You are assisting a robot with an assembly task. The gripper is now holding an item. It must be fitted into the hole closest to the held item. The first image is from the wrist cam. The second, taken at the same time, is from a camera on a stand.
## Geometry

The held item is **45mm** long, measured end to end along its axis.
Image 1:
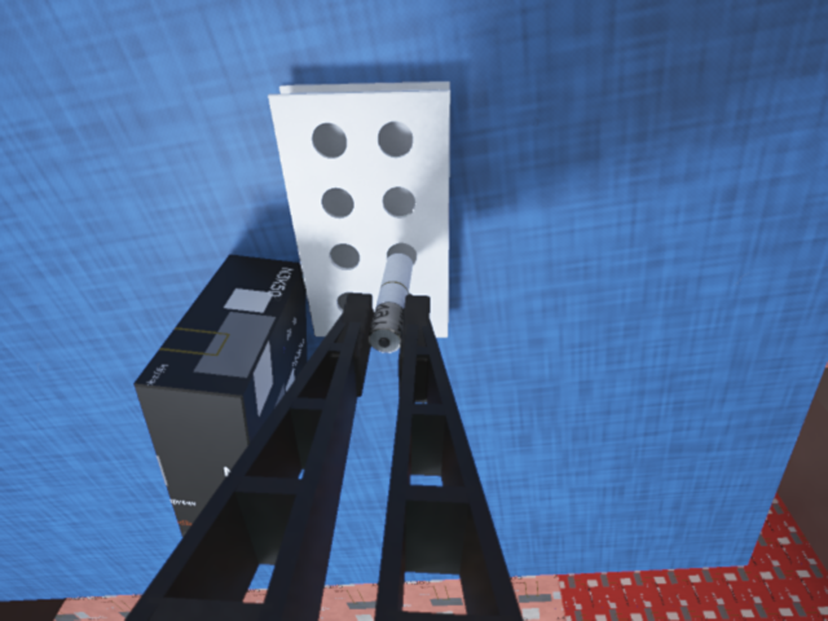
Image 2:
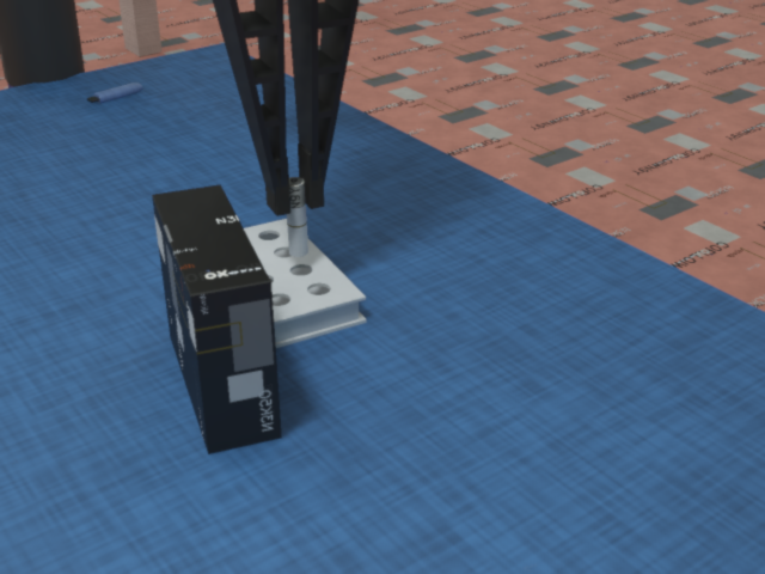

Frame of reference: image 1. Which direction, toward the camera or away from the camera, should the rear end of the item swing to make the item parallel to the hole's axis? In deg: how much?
Toward, 3 degrees
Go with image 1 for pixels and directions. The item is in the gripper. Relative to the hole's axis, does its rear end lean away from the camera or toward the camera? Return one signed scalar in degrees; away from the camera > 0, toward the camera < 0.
3
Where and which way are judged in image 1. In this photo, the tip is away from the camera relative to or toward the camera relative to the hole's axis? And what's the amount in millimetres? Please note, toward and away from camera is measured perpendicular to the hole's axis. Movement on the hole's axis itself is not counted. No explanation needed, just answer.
Toward, 2 mm
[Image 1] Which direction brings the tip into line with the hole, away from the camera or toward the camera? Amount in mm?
Away, 2 mm
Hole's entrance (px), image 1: [401, 256]
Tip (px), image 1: [399, 264]
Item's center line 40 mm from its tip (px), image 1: [386, 332]
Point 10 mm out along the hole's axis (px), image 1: [399, 269]
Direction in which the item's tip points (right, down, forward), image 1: [0.08, -0.61, 0.79]
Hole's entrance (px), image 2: [301, 270]
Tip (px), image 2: [298, 252]
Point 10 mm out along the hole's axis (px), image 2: [300, 254]
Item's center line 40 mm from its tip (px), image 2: [294, 187]
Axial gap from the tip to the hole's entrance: 10 mm
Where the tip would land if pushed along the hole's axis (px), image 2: [299, 268]
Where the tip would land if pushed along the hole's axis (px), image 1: [401, 252]
